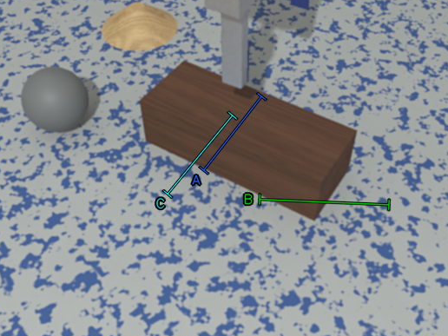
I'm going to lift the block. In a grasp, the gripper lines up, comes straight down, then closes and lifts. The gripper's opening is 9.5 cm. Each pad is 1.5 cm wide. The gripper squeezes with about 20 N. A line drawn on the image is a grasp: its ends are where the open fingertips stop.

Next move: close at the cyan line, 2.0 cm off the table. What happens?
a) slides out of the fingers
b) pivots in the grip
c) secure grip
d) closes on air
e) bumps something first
e
